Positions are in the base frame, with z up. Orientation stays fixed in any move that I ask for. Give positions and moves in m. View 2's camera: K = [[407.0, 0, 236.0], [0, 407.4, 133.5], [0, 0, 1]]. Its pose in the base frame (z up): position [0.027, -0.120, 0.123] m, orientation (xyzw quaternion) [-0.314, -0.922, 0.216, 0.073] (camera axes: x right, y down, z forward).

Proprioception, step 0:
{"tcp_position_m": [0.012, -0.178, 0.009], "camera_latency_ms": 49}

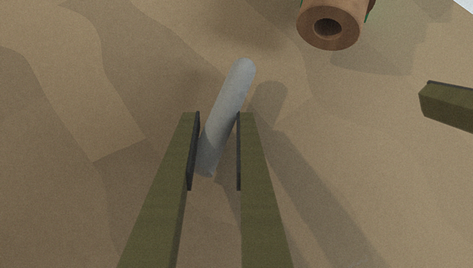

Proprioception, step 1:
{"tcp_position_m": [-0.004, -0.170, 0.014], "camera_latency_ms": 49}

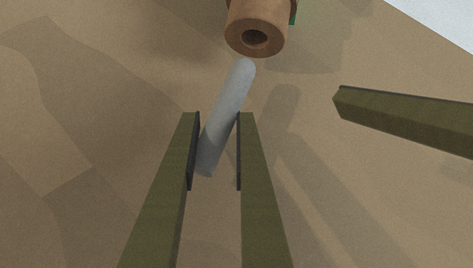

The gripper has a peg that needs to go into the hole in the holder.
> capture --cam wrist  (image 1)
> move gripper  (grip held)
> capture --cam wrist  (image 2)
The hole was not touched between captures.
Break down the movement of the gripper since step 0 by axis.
[-0.016, 0.008, 0.005]

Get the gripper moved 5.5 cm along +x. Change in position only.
[0.055, 0.000, 0.000]

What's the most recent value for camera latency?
49 ms
